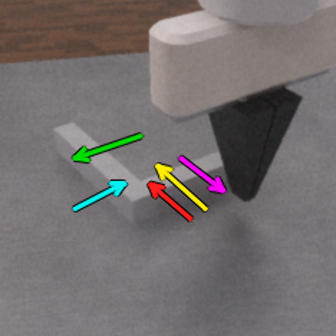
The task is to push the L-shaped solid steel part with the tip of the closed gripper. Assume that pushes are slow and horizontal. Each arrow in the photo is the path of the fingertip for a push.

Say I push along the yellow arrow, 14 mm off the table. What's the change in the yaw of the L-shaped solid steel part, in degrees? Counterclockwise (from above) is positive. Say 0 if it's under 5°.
12
